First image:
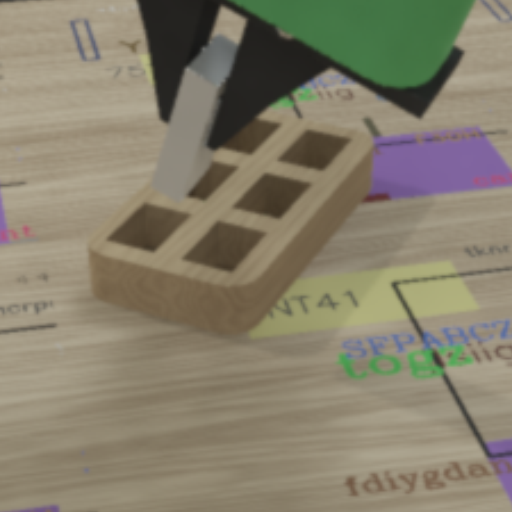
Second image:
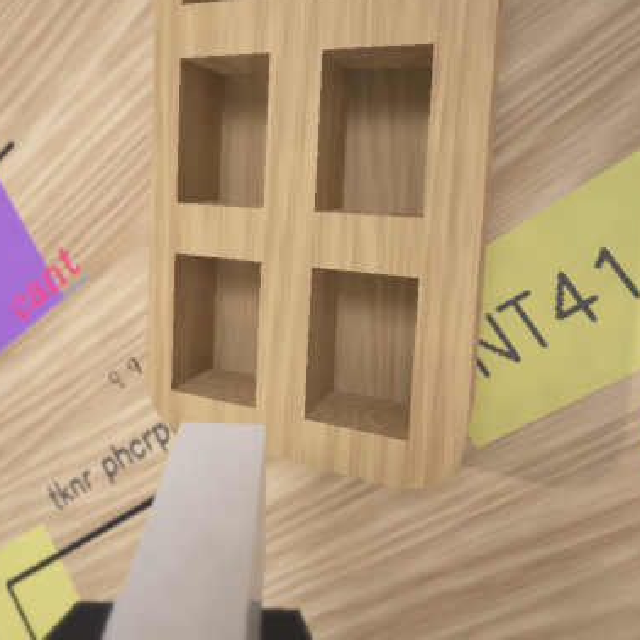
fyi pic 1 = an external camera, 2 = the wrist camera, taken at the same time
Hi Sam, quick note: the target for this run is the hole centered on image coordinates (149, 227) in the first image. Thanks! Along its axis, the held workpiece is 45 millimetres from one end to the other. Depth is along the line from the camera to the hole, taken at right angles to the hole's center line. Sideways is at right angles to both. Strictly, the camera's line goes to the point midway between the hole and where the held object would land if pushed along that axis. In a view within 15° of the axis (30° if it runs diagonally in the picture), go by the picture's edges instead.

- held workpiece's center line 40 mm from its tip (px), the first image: [213, 73]
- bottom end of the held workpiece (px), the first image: [179, 177]

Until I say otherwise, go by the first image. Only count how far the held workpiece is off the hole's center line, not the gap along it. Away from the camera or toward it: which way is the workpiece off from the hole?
toward

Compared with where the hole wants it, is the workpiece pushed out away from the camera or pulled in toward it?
Pulled in

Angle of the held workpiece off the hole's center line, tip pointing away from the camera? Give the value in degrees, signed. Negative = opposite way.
19.6

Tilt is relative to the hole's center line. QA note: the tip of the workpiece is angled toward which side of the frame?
Left
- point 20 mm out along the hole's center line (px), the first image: [146, 166]
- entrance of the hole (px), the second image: [214, 329]

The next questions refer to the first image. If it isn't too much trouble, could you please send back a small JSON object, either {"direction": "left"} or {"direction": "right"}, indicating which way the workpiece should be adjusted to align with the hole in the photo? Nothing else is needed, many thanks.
{"direction": "left"}
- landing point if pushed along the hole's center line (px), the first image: [182, 257]
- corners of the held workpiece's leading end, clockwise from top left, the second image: [181, 421], [265, 423], [265, 551], [187, 549]
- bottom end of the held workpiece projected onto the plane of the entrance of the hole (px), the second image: [304, 411]
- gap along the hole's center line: 25.8 mm
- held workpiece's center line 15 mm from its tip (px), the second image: [203, 603]
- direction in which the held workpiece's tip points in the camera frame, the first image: [-0.25, 0.55, 0.80]

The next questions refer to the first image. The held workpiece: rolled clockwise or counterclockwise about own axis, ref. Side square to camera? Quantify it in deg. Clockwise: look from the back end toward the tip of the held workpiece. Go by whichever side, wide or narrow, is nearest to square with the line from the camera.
clockwise, 16.1°
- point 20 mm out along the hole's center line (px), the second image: [140, 360]
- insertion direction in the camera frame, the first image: [0.00, 0.80, 0.60]
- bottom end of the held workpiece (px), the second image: [225, 488]
